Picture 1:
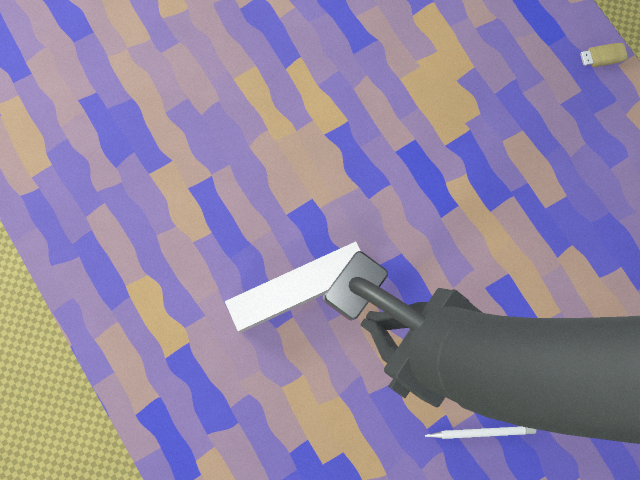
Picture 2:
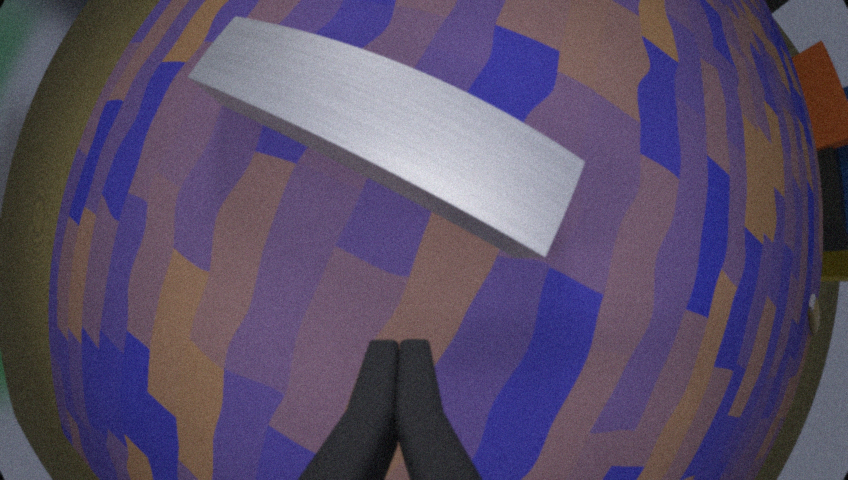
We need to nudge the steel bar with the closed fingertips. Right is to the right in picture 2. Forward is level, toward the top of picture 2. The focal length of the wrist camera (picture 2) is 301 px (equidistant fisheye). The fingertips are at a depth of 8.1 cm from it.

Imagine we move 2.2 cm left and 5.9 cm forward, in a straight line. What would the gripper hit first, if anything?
The steel bar

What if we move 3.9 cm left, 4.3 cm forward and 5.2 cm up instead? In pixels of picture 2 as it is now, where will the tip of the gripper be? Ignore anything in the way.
[138, 168]

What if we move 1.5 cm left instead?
[349, 360]
